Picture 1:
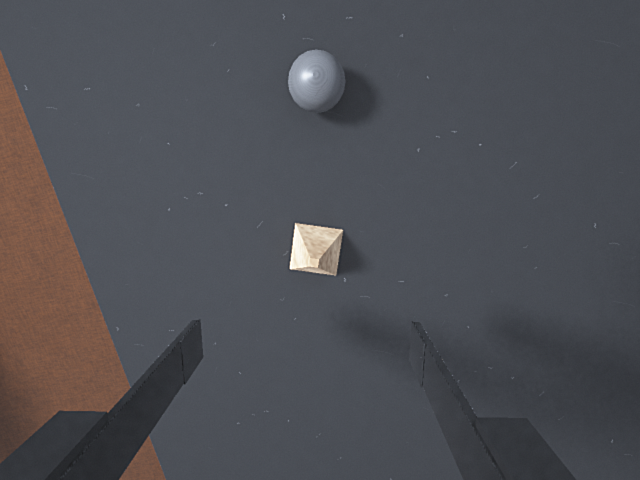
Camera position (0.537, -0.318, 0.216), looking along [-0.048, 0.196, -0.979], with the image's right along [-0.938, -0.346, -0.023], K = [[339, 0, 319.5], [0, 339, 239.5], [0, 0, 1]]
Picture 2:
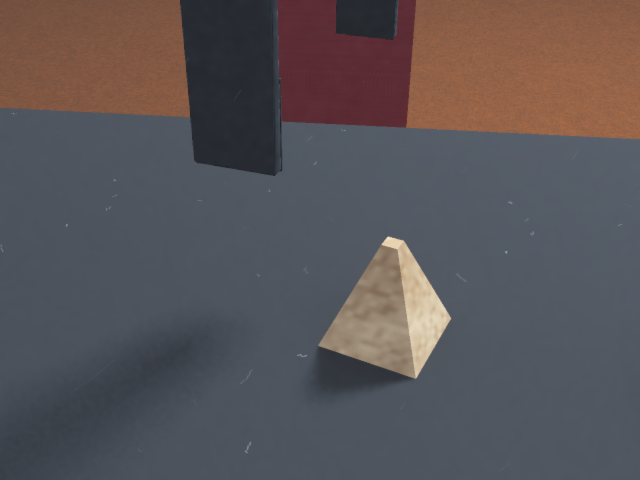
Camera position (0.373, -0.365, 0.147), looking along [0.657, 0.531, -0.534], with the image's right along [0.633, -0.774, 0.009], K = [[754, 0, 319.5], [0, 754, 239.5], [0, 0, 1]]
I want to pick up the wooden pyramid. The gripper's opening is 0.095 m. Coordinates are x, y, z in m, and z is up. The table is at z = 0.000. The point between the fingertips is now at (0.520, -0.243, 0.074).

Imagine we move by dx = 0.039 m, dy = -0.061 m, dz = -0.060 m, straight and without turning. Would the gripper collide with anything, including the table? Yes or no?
No

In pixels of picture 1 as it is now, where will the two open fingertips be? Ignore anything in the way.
(204, 179) and (366, 179)
